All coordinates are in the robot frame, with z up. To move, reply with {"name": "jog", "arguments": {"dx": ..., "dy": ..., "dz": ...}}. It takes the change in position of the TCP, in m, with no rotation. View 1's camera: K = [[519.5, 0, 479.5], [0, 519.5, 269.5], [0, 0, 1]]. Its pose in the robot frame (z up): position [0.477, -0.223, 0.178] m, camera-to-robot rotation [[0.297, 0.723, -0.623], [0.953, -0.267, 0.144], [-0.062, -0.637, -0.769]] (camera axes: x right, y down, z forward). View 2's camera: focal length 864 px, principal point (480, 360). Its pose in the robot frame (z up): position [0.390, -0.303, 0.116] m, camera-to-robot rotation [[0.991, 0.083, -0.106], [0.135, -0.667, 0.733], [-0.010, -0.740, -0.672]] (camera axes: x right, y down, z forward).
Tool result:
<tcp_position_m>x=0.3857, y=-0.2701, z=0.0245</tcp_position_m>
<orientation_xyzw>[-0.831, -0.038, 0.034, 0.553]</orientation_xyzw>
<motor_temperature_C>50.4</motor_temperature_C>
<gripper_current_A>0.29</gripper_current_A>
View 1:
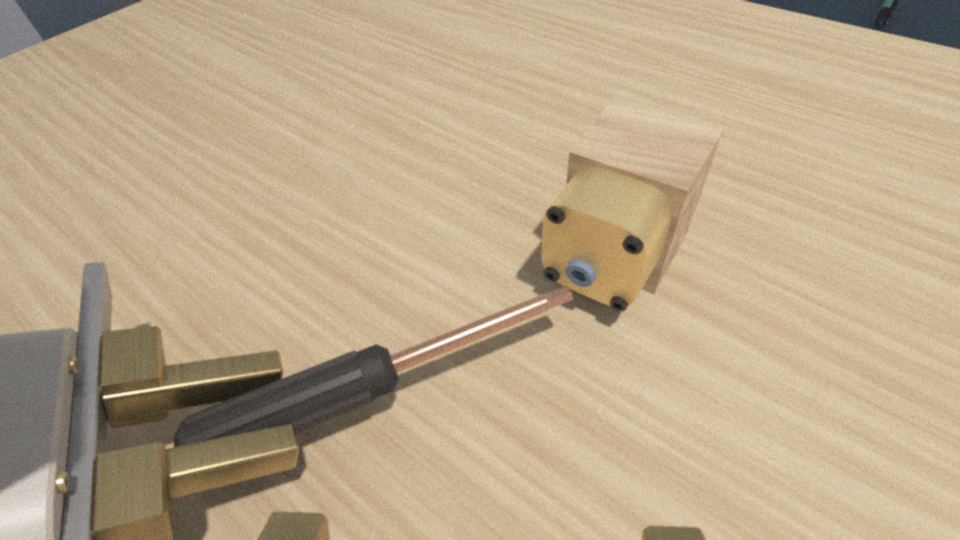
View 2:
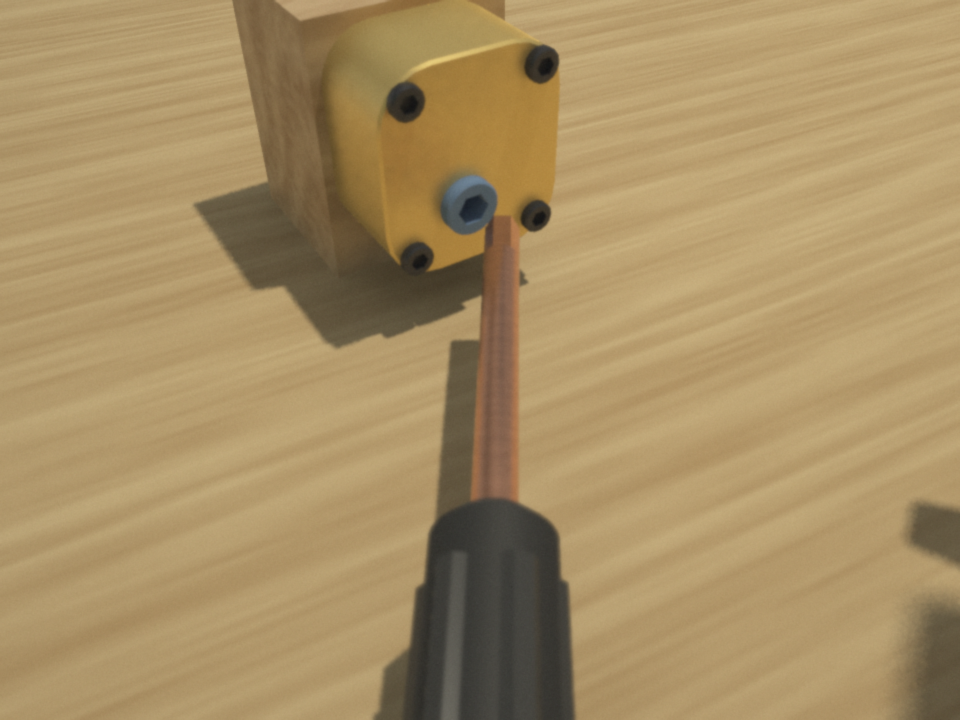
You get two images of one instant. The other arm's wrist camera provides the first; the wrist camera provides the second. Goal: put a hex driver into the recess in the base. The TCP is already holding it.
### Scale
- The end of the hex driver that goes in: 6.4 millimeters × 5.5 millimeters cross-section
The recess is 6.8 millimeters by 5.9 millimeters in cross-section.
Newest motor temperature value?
50.4 C
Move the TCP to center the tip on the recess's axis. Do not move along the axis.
{"name": "jog", "arguments": {"dx": -0.0006, "dy": -0.0005, "dz": -0.0008}}
